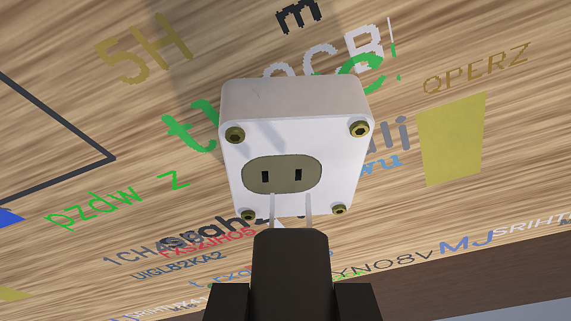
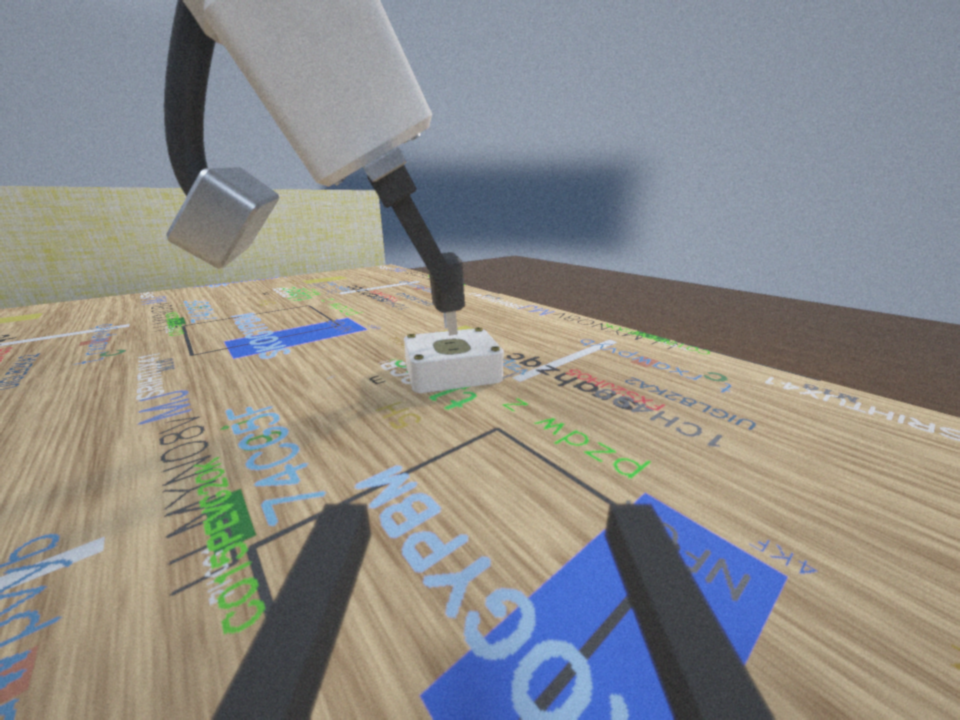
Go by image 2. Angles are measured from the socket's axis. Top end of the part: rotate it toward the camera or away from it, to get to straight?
Away
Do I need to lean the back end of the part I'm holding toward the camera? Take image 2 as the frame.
No.
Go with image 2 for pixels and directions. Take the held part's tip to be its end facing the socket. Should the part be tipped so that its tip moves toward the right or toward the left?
Its tip should move toward the left.
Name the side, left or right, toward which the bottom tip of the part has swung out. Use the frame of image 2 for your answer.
right
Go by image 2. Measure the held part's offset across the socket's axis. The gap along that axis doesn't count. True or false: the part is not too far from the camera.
False
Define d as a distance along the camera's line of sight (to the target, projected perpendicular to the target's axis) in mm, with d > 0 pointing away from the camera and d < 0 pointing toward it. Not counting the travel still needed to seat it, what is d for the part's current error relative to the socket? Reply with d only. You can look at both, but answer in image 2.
2
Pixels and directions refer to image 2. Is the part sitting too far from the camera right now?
Yes
